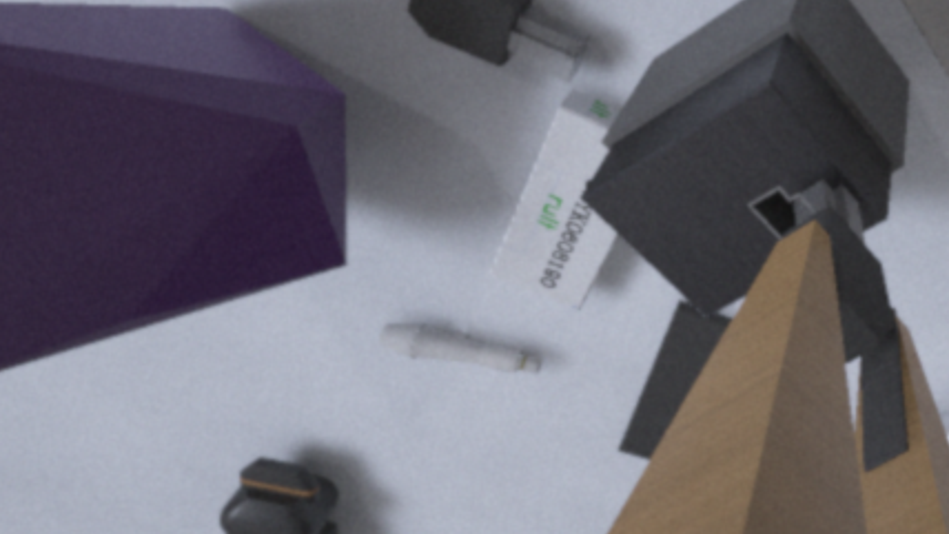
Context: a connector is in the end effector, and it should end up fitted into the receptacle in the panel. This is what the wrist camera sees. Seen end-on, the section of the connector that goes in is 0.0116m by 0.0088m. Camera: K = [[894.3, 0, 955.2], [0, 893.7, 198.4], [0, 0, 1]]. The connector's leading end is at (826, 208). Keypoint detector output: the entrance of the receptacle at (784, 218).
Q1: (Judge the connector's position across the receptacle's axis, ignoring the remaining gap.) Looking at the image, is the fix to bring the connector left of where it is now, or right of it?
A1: The fix is to bring it left.
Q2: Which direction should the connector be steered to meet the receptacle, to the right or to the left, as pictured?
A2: It should be steered to the left.
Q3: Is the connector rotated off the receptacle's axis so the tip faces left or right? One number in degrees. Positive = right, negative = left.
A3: -9
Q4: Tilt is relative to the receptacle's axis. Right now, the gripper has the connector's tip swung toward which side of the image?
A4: Left
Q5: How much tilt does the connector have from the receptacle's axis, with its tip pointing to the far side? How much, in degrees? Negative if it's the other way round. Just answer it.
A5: +5
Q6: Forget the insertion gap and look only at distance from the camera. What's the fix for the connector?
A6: Move it away from the camera.
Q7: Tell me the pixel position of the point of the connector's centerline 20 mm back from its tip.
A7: (834, 268)
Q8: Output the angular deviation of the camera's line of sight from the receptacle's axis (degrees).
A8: 36
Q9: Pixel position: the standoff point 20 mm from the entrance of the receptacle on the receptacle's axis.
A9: (767, 283)
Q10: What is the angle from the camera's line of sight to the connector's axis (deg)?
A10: 32
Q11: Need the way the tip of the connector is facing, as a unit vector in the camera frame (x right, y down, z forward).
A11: [-0.19, -0.51, 0.84]
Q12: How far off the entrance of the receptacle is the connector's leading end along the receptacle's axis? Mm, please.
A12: 1.2 mm
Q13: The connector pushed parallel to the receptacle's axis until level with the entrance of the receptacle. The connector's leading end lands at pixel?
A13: (827, 205)
